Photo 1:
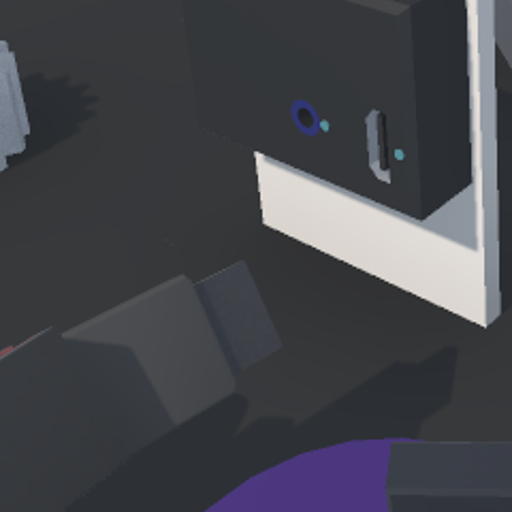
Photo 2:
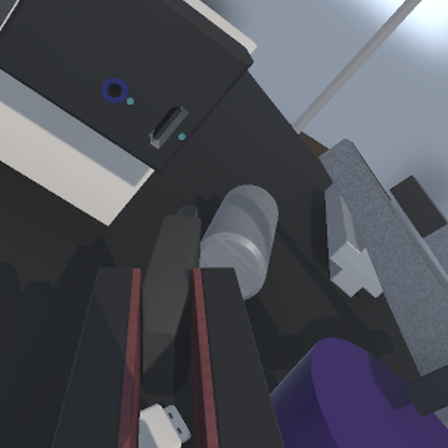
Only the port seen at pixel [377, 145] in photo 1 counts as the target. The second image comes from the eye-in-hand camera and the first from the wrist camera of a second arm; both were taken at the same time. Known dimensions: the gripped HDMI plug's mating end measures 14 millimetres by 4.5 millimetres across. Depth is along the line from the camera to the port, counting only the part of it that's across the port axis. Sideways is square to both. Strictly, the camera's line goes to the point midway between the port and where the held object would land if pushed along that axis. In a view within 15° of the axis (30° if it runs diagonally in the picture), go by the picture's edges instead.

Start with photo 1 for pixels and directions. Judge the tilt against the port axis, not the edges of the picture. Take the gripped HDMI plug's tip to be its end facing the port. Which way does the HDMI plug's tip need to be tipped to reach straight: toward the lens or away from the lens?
Away from the lens, by 7°.
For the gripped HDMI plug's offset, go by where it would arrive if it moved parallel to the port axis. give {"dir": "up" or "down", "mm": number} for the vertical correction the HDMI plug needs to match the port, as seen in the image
{"dir": "up", "mm": 10.3}
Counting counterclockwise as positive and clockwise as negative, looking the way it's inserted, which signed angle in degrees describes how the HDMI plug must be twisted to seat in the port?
-37°
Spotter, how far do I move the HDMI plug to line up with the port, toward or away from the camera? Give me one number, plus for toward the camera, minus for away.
-2.8 mm
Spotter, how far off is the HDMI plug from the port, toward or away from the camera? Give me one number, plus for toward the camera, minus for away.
+2.8 mm
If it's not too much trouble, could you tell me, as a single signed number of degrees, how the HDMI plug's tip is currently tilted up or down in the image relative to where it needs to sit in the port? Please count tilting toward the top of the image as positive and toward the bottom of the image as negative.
-7°
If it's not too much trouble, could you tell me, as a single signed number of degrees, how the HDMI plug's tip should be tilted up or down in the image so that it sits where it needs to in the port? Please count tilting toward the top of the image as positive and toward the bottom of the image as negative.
+7°
